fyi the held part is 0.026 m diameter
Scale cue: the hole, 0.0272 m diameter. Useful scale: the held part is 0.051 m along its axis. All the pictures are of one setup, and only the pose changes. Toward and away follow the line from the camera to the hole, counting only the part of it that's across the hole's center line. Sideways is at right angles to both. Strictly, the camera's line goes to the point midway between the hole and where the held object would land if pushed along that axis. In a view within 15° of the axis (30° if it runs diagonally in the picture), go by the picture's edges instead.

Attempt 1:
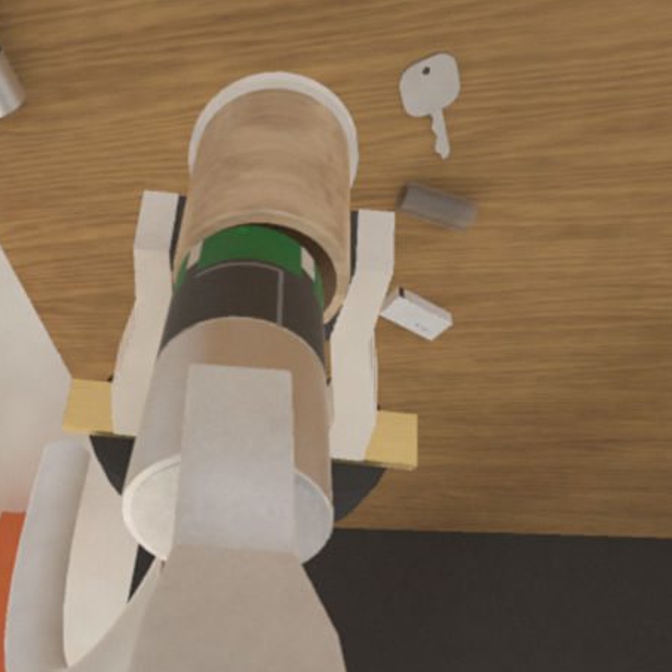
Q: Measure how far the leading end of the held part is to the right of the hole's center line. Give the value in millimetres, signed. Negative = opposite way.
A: -2
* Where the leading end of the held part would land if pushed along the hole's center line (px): (248, 284)

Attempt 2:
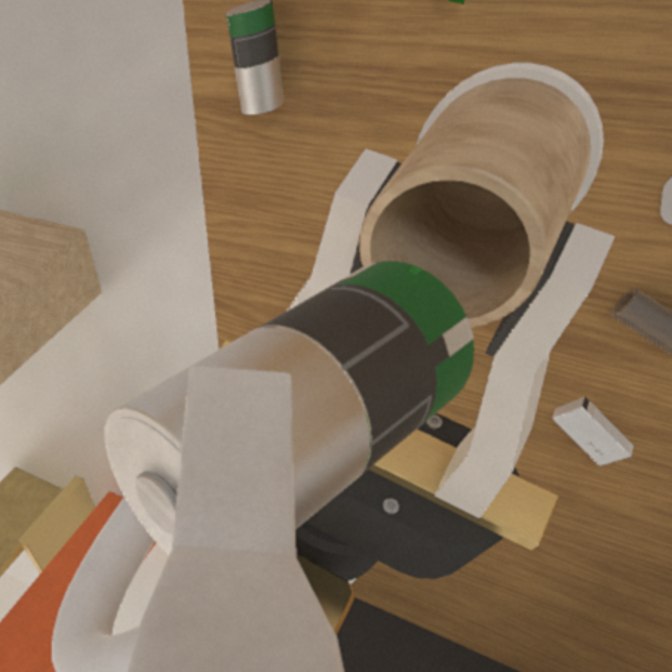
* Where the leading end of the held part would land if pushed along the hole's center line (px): (441, 267)

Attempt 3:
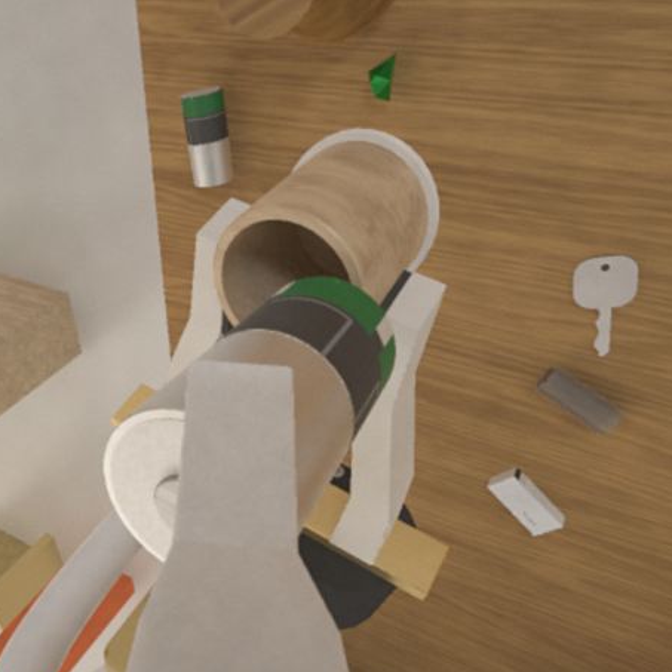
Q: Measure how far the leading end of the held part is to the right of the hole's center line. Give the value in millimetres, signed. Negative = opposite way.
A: 12
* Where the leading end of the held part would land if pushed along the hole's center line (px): (334, 332)

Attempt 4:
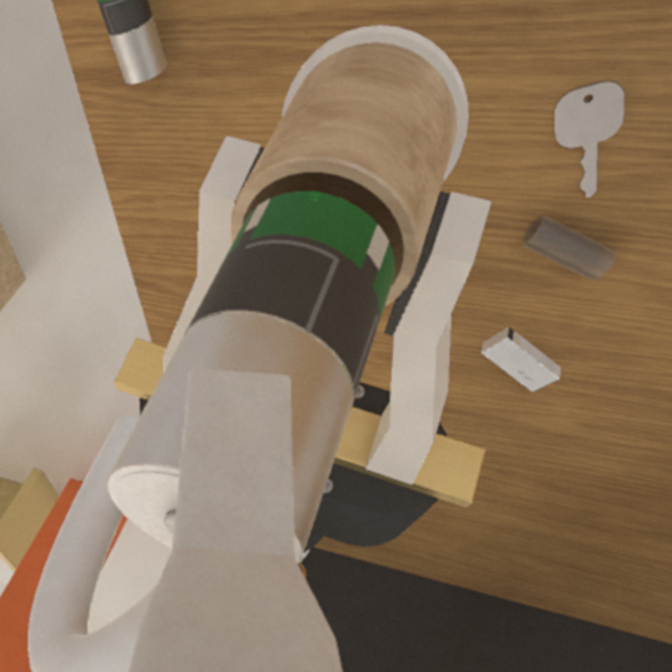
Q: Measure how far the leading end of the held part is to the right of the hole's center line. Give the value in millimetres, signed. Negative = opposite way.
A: 0
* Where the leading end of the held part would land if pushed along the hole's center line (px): (319, 249)

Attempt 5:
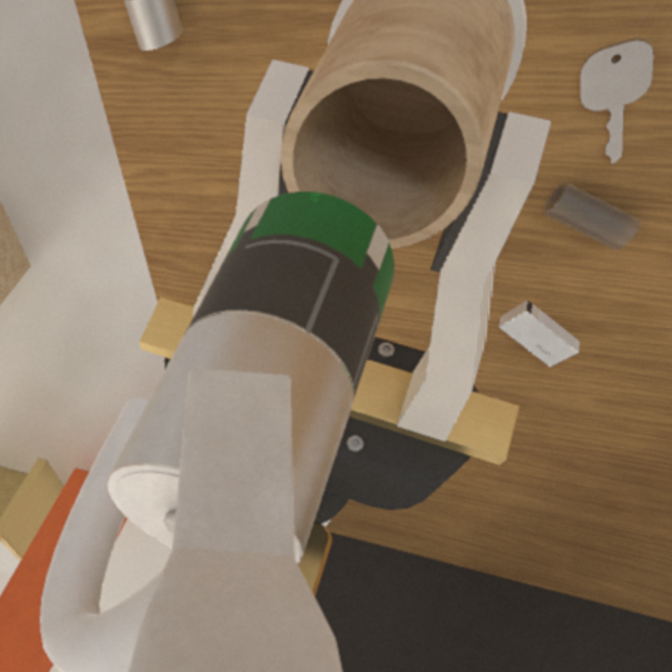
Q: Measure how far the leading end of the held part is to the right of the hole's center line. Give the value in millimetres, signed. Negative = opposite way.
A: -3
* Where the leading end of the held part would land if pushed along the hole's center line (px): (337, 206)
